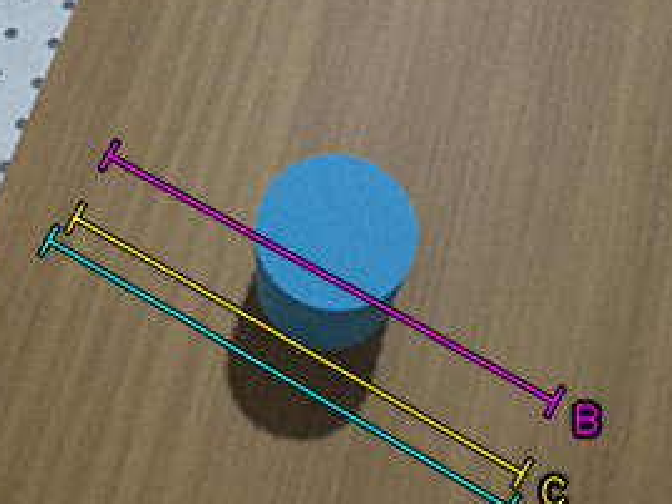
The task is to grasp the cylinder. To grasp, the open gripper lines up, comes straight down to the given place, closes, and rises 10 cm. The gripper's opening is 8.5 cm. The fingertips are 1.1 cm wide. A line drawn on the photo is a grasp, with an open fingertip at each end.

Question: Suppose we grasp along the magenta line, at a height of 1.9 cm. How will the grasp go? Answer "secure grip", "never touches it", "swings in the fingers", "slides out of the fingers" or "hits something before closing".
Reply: secure grip
